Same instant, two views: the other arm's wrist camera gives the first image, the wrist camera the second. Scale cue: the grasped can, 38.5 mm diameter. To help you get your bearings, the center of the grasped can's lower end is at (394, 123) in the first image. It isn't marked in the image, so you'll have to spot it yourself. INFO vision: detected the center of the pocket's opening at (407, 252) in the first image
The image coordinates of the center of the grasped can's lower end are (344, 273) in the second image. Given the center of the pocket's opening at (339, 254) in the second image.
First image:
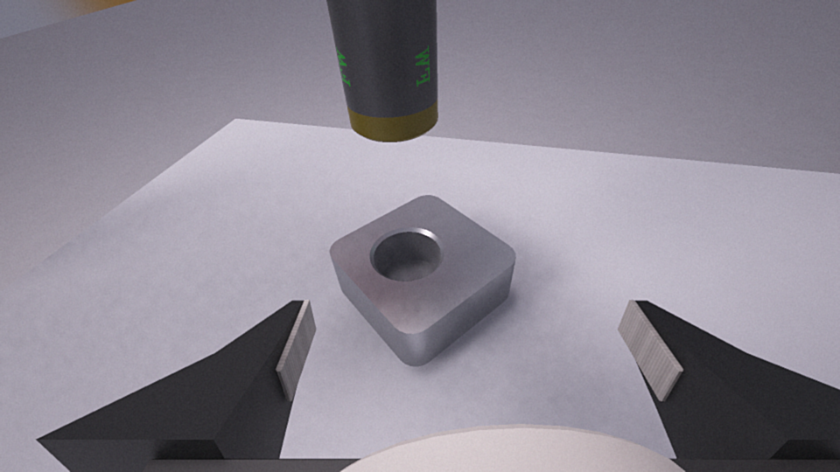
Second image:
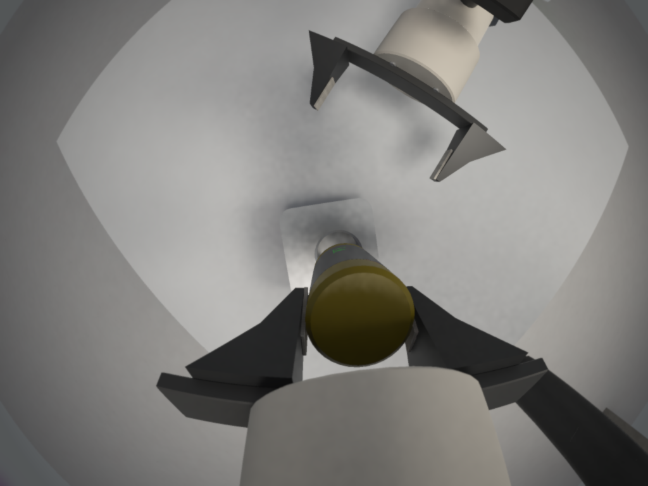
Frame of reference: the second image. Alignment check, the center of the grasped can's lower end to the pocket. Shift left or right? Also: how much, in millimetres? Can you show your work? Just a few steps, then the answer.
Leading end at (344, 273), pocket at (339, 254)
Gap along the axis ≈ 81.6 mm
Pushed straight in, it lands at (337, 254)
Its miss has a component of 1.1 px left
Scale that way ≈ 1.09 px/mm
Offset = 1.1 / 1.09 = 1.0 mm
Final answer: right, 1.0 mm
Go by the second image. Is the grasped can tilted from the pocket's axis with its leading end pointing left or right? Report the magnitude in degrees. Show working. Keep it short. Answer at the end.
Leading end at (344, 273)
50 mm back along its center line: (353, 297)
If it were straight, that would be at (353, 297)
The difference has a component of 0.0 px right
At about 2.28 px/mm, that's 0.0 / 2.28 = 0.0 mm
Its tail end leans asin(0.0 / 50) = 0° that way
Final answer: 0°
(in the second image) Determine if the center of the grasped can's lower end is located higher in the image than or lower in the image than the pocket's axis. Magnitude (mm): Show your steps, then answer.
Leading end at (344, 273), pocket at (339, 254)
Gap along the axis ≈ 81.6 mm
Pushed straight in, it lands at (337, 254)
Its miss has a component of 0.6 px down in the image
Scale that way ≈ 1.08 px/mm
Offset = 0.6 / 1.08 = 0.6 mm
Final answer: lower, 0.6 mm
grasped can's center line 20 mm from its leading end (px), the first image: (390, 76)
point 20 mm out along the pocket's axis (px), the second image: (340, 257)
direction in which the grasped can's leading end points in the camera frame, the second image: [0.00, -0.10, 1.00]
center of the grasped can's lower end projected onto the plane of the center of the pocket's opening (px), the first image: (408, 251)
